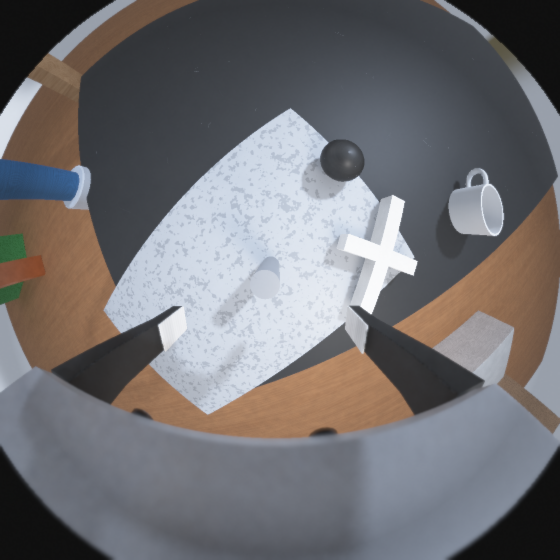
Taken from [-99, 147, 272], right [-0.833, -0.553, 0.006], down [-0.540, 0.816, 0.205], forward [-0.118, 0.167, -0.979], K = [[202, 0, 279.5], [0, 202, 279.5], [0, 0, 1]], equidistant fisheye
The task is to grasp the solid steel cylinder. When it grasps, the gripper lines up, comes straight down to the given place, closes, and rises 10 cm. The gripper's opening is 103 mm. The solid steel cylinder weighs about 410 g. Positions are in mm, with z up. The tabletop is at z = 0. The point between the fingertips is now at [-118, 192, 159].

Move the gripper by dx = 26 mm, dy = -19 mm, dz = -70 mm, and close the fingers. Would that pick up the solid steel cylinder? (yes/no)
no
